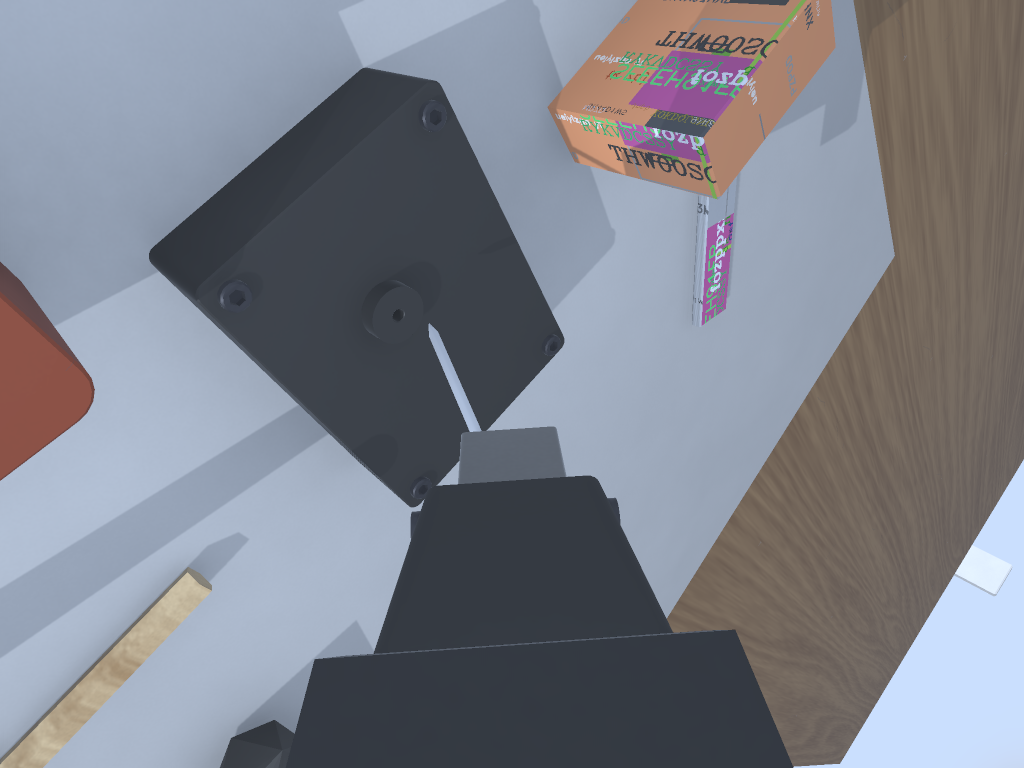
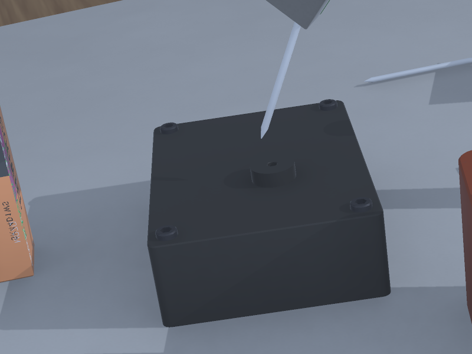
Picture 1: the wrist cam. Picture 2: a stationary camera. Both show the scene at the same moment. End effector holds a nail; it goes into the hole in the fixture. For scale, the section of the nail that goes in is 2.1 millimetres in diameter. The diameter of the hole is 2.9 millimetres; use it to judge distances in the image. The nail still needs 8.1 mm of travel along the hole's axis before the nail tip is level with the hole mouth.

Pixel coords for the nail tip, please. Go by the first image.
(429, 324)

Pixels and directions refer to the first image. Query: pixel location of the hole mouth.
(398, 315)

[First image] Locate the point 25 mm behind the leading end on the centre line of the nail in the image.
(468, 413)

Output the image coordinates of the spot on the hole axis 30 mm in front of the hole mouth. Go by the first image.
(487, 367)

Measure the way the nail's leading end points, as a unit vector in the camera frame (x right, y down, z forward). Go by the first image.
[-0.37, -0.73, 0.57]

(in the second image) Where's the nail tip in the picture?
(261, 138)

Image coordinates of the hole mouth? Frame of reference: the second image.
(272, 163)

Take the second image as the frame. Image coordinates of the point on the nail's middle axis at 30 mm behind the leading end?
(292, 39)

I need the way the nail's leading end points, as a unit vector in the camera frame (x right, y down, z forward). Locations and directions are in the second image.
[-0.29, 0.92, 0.26]

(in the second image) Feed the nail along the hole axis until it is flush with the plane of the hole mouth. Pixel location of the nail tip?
(264, 163)

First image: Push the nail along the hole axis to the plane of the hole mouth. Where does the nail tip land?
(407, 311)

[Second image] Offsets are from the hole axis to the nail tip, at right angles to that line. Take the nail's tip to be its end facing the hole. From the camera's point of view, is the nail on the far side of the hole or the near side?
The far side

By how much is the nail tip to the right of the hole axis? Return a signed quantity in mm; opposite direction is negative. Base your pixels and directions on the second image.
-2.1

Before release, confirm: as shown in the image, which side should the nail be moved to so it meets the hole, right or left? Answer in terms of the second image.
Right

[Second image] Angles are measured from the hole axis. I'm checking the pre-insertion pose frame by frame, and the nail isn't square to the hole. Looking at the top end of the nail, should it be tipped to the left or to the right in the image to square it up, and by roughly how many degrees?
To the left, about 25°

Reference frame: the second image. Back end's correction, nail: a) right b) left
b

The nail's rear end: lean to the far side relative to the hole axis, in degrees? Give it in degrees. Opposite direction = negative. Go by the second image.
+9

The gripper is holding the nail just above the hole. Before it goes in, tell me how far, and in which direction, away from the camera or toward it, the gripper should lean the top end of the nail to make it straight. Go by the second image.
9 degrees, toward the camera

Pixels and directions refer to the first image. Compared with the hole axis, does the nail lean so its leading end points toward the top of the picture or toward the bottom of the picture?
up
